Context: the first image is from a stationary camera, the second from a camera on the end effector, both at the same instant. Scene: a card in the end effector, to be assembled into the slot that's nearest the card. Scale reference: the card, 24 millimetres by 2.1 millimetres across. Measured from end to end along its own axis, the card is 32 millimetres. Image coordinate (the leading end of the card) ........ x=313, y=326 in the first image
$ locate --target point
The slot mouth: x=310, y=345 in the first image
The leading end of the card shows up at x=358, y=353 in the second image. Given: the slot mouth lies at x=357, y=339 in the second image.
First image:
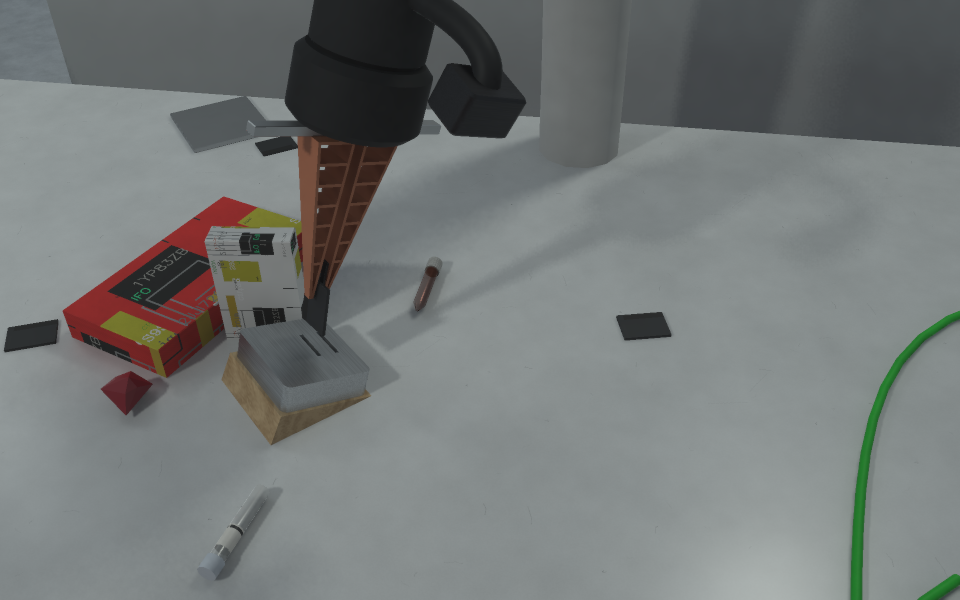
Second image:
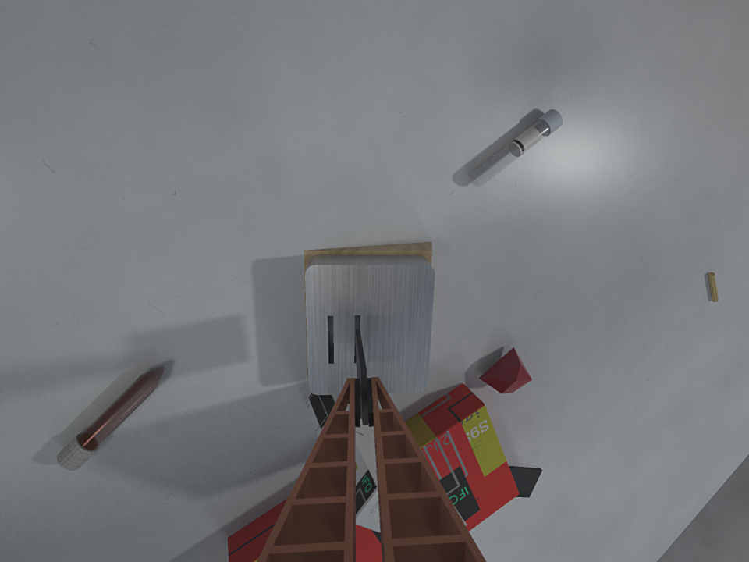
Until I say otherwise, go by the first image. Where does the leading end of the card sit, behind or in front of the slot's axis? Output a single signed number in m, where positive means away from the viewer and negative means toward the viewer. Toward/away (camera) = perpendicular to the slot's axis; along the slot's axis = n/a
0.0001
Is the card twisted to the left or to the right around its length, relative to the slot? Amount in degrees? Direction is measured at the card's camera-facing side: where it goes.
right, 2°
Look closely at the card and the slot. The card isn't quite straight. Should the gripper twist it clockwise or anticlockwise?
clockwise
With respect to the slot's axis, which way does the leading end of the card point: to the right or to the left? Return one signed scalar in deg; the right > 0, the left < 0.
3
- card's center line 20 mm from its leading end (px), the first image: x=316, y=298
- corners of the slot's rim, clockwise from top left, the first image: x=299, y=335, x=302, y=334, x=321, y=355, x=317, y=356
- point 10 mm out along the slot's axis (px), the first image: x=312, y=331
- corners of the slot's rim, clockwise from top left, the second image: x=354, y=315, x=360, y=315, x=359, y=363, x=354, y=363
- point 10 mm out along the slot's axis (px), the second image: x=357, y=349
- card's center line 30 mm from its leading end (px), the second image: x=364, y=394
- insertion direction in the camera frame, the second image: [-0.08, -0.30, 0.95]
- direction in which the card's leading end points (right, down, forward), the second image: [-0.12, -0.33, 0.94]
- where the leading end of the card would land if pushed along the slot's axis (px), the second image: x=357, y=339
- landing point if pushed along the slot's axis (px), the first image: x=310, y=345
